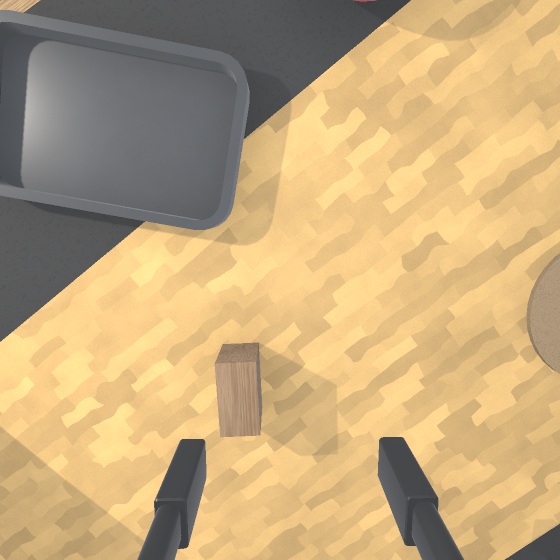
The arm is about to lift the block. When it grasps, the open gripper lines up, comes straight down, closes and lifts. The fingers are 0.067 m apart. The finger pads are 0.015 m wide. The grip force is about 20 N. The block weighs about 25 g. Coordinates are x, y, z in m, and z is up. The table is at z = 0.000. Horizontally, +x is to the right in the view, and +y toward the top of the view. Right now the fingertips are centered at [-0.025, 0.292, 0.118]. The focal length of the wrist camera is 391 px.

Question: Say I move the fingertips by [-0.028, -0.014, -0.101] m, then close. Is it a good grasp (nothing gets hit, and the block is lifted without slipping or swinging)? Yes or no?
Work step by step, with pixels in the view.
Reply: Open fingertips: [191, 384] and [295, 383]
Their height above the table: 0.017 m
Way in: clear.
The fingers overlap it by 0.019 m from their tips.
Width at the pads: 0.024 m
Once gripped, the pads press on it head-on.
Weight: about 25 g
Center of mass: [240, 387], 0.002 m horizontally from the middle of where it's gripped
The pads can hold that.
Answer: Yes
